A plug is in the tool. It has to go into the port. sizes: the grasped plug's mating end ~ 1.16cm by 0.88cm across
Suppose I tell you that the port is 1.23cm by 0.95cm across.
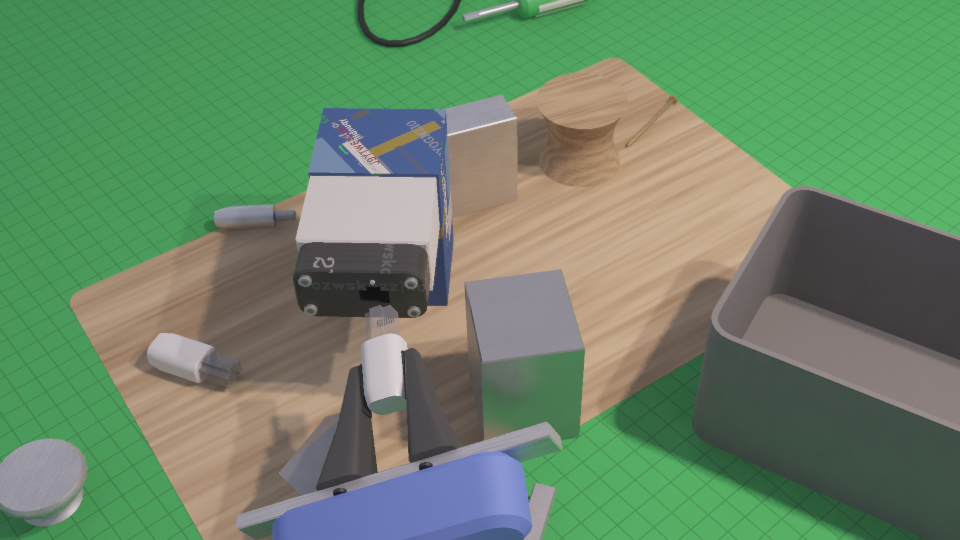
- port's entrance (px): (374, 296)
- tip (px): (381, 312)
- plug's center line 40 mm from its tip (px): (388, 400)
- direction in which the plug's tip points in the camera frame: [-0.12, -0.81, 0.57]
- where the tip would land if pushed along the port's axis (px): (384, 290)
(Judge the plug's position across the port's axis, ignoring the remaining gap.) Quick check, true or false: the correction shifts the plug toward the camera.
False
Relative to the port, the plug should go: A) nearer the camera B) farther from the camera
B
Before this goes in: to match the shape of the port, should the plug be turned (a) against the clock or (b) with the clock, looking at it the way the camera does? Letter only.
b
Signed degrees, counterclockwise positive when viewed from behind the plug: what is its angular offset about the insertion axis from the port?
+22
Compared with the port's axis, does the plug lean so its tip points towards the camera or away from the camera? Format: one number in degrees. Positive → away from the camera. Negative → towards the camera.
-7
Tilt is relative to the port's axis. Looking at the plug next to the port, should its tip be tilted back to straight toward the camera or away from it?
Its tip should be tilted back away from the camera.
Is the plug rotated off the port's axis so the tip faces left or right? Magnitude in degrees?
left, 11°
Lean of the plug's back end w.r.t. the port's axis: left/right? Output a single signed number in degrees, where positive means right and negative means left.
11
